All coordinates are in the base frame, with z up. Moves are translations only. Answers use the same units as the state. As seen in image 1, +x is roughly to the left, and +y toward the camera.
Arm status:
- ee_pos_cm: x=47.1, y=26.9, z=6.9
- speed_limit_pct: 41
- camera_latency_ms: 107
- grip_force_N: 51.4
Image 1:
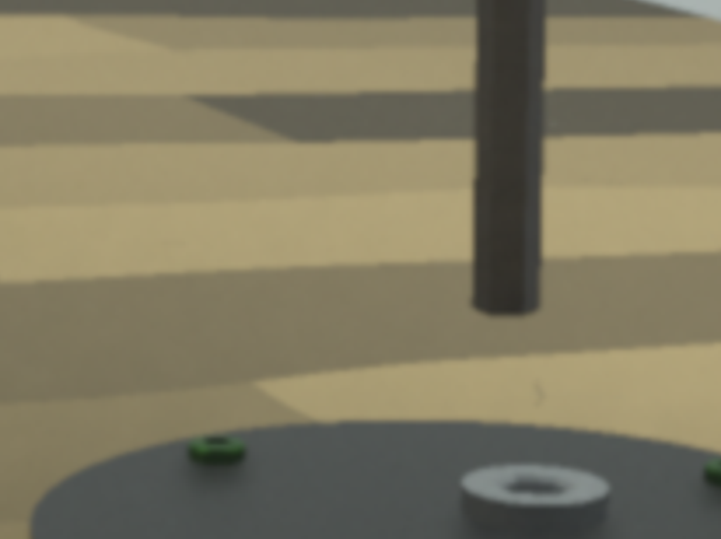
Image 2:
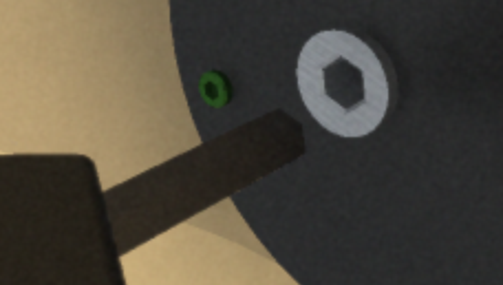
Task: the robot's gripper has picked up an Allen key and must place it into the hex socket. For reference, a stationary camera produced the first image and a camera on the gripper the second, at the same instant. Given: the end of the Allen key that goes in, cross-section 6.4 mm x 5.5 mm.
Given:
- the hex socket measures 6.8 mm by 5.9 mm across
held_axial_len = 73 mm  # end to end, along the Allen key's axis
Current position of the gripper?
x=47.1, y=26.9, z=6.9
